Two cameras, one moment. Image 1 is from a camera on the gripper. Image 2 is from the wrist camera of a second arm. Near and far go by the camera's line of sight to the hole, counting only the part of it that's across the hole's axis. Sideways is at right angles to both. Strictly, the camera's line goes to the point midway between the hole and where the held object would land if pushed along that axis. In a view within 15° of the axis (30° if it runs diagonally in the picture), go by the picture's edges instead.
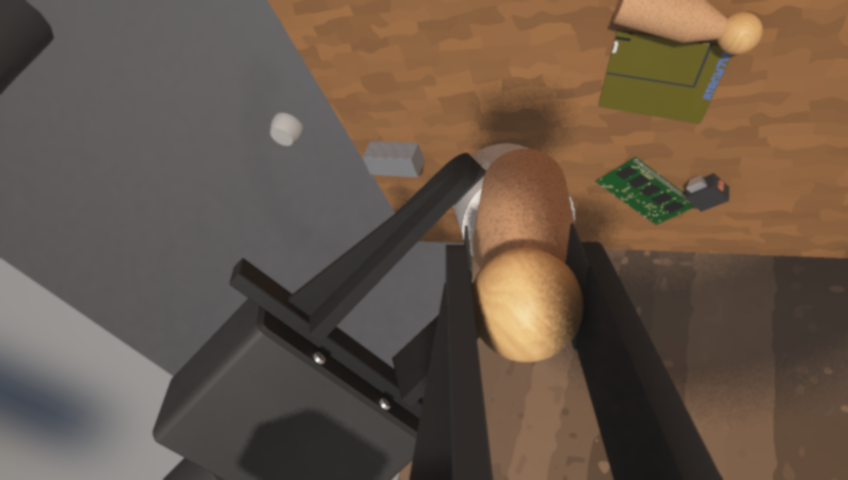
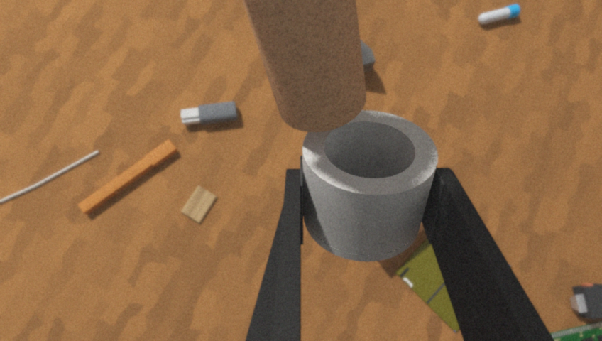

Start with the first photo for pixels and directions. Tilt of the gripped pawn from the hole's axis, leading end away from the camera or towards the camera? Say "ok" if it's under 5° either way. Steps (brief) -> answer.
Leading end at [523, 188]
50 mm back along its center line: [524, 255]
If it were straight, that would be at [570, 263]
The difference has a component of 25.4 px towards the camera
At about 3.29 px/mm, that's 25.4 / 3.29 = 7.7 mm
Its tail end leans asin(7.7 / 50) = 9° that way, so its leading end points away from the camera
Final answer: away
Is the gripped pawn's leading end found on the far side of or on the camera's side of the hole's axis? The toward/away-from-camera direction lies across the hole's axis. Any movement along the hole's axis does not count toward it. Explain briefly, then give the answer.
The first photo: leading end at [523, 188], hole at [518, 224]
The second photo: leading end at [322, 101], hole at [369, 147]
Let g be the gap along the axis, d the offset away from the first photo's camera, and s the offset to the right in the first photo
s ≈ 7.5 mm
In the first photo it looks -9.8 mm out along the axis: 0.49 g + 0.87 d - 0.03 s = -9.8
In the second photo it looks 12.5 mm out along the axis: 0.79 g - 0.03 d + 0.62 s = 12.5
Solving: g = 9.3 mm, d = -16.3 mm
Final answer: camera's side
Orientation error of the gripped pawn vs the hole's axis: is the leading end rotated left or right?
right
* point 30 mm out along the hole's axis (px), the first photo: [540, 266]
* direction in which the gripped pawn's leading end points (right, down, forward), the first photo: [0.15, -0.42, 0.90]
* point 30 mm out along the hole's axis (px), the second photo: [380, 56]
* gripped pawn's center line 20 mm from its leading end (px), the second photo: [310, 46]
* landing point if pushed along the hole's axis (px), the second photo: [321, 126]
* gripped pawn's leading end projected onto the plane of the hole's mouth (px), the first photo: [517, 178]
